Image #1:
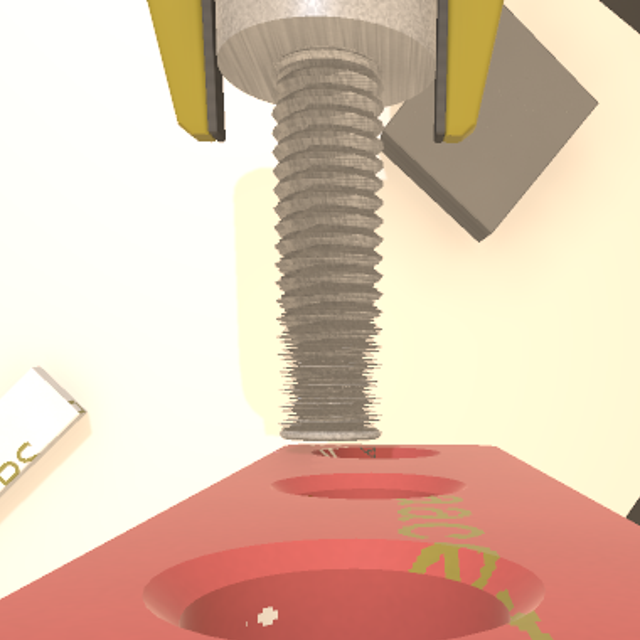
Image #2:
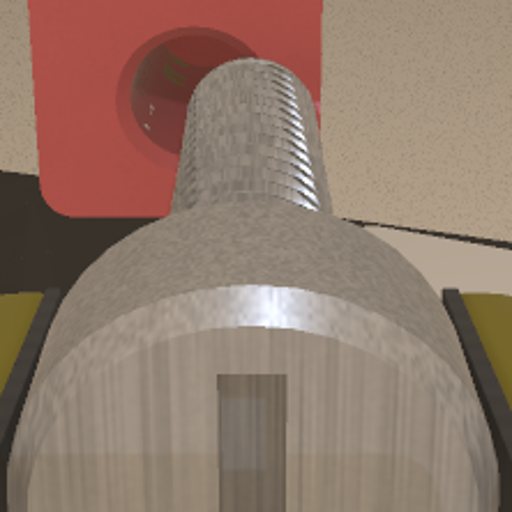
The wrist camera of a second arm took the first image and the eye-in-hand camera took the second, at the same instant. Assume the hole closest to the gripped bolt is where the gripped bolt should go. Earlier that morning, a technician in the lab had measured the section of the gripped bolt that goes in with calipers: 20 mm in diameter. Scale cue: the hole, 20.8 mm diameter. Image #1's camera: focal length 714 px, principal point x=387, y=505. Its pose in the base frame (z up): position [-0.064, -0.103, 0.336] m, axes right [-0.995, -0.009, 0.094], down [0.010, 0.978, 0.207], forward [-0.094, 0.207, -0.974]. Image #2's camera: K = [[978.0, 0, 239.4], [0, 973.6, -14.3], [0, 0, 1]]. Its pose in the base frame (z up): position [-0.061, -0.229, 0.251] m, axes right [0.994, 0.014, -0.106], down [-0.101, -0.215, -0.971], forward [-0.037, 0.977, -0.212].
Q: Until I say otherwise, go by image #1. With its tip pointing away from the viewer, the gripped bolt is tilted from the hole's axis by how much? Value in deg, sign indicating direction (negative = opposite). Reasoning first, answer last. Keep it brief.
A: If it were straight, the gripped bolt would be seen about 86° from end-on
It's seen about 86° from end-on
Its rear end leans 86 - 86 = 0°
Answer: 0
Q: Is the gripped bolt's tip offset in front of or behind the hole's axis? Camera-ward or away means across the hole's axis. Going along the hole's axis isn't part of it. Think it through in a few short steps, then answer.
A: Image #1: tip at x=330, y=437, hole at x=376, y=452
Image #2: tip at x=250, y=115, hole at x=195, y=102
Let g be the gap along the axis, d the offset away from image #1's camera, and s the offset to the right in image #1
s ≈ -8.6 mm
In image #1 it looks 2.7 mm out along the axis: 1.0 g + 0.09 d = 2.7
In image #2 it looks 0.9 mm out along the axis: 0.38 g + 0.91 d + 0.19 s = 0.9
Solving: g = 2.5 mm, d = 1.7 mm
Answer: behind
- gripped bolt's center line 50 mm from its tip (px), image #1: x=328, y=158
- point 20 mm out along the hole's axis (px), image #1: x=376, y=344
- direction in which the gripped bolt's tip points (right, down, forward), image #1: [-0.01, 0.99, 0.16]
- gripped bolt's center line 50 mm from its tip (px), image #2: x=251, y=301
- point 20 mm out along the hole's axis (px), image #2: x=187, y=157
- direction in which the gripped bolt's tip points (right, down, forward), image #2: [0.01, -0.26, 0.97]
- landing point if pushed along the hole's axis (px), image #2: x=250, y=109
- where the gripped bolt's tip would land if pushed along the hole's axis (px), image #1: x=330, y=451
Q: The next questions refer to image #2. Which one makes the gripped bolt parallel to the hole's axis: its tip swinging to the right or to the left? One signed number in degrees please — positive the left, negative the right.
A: 0
